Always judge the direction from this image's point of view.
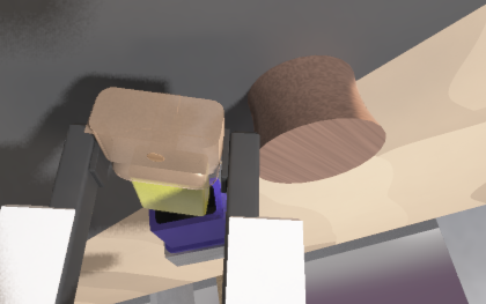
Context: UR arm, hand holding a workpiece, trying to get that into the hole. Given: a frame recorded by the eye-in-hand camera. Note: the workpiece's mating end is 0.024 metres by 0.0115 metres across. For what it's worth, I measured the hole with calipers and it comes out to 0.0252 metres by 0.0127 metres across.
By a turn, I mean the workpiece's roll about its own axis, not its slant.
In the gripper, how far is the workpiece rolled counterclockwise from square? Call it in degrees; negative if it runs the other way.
-6
